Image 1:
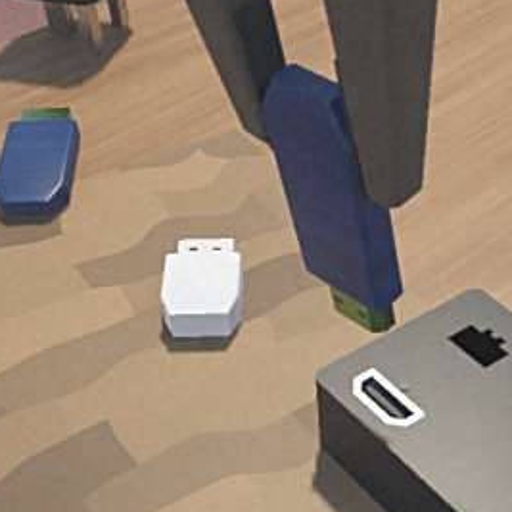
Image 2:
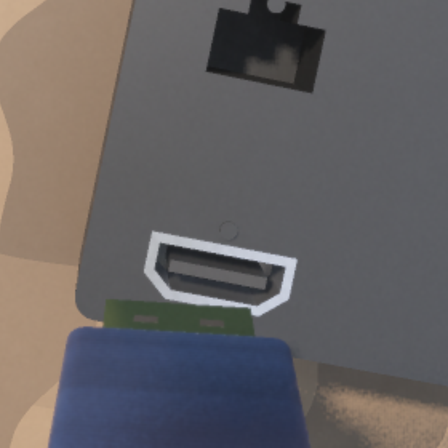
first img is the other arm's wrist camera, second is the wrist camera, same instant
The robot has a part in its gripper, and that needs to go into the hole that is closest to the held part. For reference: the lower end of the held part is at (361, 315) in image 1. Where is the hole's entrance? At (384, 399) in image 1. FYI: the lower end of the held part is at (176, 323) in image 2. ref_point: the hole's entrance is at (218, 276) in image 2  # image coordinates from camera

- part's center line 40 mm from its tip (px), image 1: (322, 138)
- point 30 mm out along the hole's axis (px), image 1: (385, 281)
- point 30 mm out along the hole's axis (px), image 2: (246, 352)
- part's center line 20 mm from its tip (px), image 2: (178, 429)
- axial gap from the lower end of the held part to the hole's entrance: 19.2 mm
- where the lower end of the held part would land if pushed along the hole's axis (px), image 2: (168, 278)
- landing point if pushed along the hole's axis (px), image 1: (362, 387)
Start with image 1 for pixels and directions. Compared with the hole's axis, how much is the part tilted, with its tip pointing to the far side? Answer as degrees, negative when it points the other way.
+6
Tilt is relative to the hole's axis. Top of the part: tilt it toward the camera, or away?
Away
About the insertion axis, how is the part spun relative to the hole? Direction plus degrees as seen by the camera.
CCW 8°
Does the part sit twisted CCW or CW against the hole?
It sits twisted 8° CCW.
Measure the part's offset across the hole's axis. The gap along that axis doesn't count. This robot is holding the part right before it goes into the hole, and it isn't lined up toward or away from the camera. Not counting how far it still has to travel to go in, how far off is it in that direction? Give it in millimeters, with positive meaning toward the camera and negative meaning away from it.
-3.5 mm
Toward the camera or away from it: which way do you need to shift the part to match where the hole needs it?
Toward
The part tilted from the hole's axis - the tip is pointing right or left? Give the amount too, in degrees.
right, 8°
